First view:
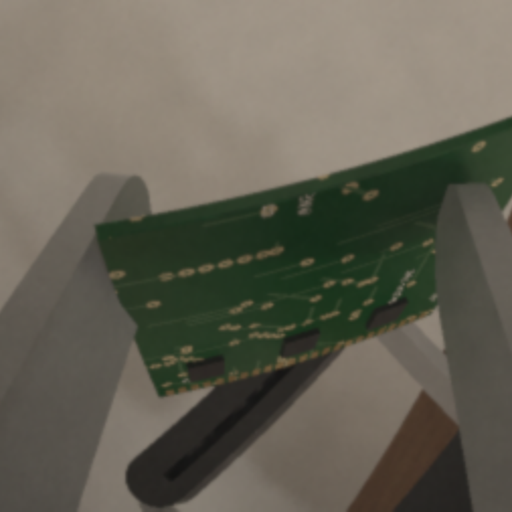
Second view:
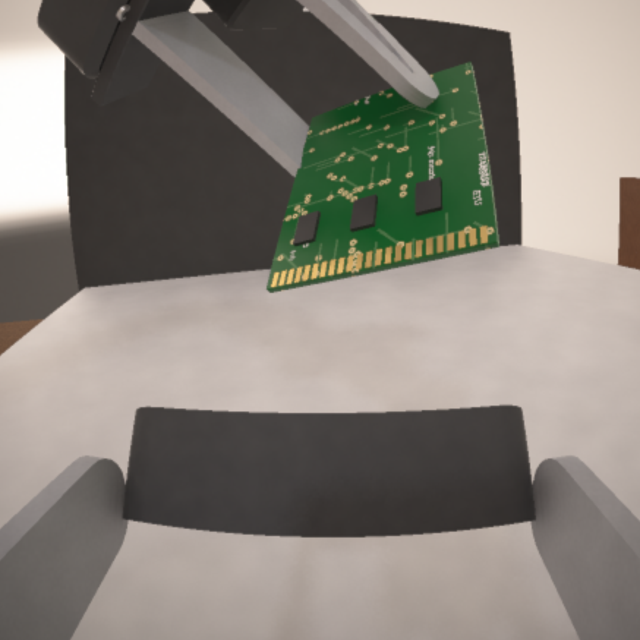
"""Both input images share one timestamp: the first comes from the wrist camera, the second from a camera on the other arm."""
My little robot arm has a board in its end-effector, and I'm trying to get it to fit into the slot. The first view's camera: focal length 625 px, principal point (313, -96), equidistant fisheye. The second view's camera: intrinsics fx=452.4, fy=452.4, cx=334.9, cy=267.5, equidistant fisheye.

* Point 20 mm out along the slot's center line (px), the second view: (317, 315)
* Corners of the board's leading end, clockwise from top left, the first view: (159, 389), (423, 309), (428, 316), (162, 397)
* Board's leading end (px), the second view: (370, 271)
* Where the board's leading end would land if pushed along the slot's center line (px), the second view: (376, 413)
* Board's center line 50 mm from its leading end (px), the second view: (386, 110)
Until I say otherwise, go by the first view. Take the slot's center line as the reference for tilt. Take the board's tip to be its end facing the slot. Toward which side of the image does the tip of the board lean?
Left
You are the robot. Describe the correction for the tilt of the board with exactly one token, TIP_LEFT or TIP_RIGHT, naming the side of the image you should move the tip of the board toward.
TIP_RIGHT
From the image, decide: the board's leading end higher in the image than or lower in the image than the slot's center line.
Higher
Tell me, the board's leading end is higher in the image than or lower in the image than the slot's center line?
Higher
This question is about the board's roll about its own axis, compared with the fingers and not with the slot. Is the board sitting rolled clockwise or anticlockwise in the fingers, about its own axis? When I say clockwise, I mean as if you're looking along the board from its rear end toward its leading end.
Anticlockwise
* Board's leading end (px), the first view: (300, 357)
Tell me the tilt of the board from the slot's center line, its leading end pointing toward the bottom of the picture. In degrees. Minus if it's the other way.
6.1
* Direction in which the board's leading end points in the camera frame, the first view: [-0.11, 0.85, 0.52]
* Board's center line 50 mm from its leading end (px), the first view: (348, 219)
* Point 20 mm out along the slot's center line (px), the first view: (245, 388)
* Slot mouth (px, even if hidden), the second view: (316, 421)
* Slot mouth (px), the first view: (252, 400)
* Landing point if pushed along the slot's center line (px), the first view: (299, 380)
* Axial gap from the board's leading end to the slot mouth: 26.9 mm
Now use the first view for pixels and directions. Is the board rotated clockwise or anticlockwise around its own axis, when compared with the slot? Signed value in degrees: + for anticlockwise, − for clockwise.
-28.6
